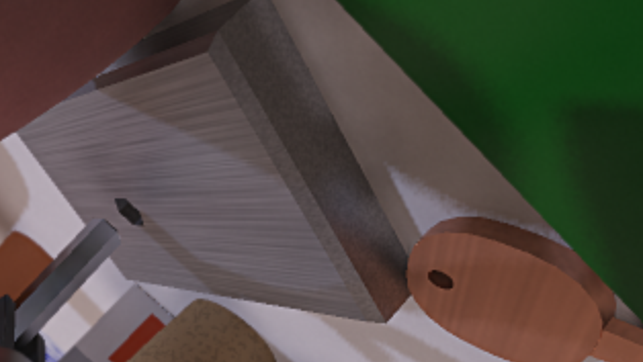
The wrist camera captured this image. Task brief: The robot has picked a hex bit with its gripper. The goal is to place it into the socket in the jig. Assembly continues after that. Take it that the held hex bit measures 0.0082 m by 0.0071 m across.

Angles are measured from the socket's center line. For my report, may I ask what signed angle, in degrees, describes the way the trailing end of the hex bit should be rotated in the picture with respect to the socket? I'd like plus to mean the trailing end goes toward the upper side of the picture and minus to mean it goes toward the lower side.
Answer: +2°

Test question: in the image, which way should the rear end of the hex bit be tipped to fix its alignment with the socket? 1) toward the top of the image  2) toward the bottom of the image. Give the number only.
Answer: 1
